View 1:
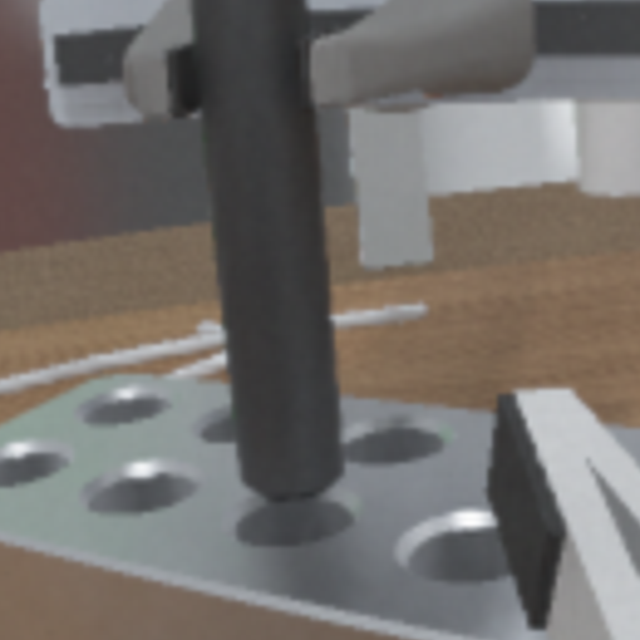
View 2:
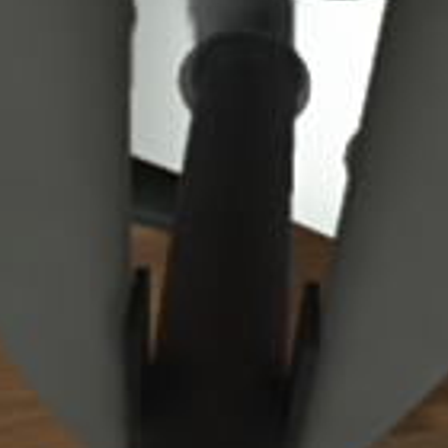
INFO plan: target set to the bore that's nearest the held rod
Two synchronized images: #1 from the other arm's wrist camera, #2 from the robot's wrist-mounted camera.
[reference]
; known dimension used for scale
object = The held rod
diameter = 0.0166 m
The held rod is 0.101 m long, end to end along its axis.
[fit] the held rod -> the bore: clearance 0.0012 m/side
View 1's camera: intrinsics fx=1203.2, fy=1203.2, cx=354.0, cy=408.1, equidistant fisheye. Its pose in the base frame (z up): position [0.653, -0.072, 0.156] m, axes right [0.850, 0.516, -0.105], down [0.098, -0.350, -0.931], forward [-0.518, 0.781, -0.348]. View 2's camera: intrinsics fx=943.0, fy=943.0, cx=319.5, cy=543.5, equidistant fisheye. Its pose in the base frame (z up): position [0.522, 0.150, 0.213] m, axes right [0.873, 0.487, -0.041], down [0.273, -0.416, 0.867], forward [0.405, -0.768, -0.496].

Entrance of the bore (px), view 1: (292, 514)
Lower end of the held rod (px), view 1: (293, 483)
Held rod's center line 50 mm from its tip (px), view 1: (263, 167)
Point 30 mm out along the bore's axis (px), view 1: (267, 332)
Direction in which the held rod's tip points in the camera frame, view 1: [0.07, 0.93, 0.37]
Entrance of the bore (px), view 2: (245, 85)
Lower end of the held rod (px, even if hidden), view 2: (246, 96)
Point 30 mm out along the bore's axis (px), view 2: (224, 194)
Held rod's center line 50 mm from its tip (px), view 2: (223, 317)
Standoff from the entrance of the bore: 4.9 mm
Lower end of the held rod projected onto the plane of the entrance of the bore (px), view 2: (249, 80)
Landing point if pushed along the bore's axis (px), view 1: (297, 511)
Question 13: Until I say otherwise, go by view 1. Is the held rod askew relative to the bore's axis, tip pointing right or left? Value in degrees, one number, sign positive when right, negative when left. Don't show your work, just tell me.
-2
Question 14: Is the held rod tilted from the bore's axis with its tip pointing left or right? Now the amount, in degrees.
Left, 2°
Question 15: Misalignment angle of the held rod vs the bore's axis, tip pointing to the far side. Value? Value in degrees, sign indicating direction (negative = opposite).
+1
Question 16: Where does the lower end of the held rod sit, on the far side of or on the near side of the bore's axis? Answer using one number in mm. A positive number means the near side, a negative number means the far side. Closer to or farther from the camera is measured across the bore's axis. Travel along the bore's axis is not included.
-0.8
